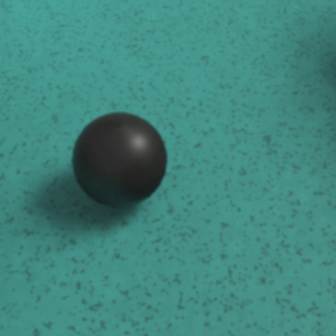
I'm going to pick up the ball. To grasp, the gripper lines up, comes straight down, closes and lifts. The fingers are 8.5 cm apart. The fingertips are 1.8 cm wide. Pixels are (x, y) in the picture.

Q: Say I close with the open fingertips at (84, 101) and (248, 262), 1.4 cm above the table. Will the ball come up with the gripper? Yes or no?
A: Yes
